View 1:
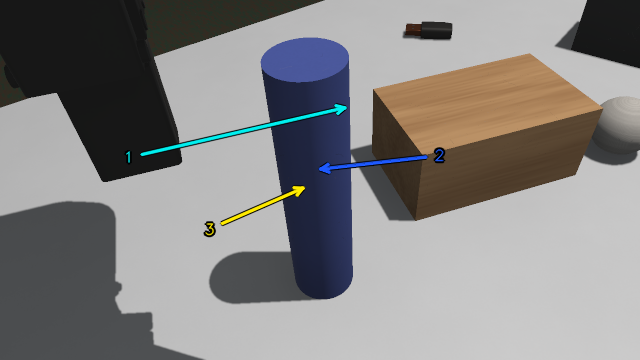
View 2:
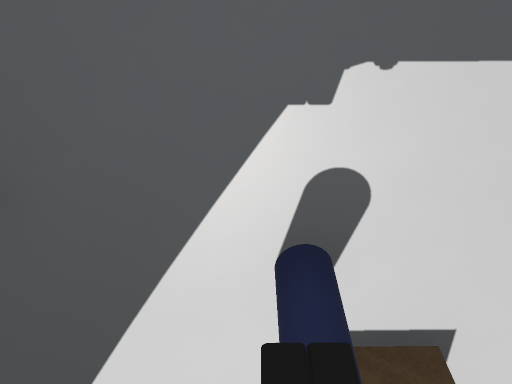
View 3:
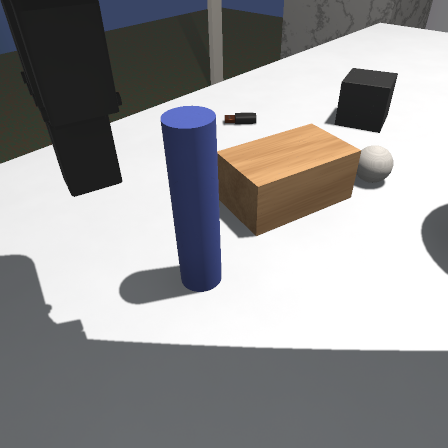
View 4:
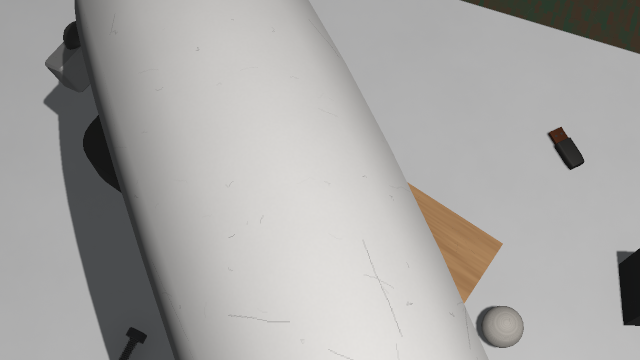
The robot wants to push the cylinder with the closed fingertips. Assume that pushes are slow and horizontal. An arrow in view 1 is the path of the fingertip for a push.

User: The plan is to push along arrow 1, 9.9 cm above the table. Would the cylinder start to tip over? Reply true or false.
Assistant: true
